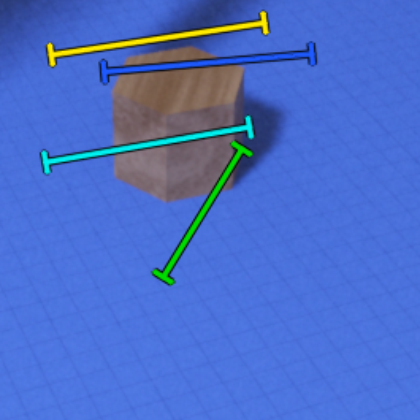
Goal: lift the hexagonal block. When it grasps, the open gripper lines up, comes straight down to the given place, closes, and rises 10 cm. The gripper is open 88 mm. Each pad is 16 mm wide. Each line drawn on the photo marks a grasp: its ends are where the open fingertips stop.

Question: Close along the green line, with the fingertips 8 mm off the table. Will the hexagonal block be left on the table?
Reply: Yes
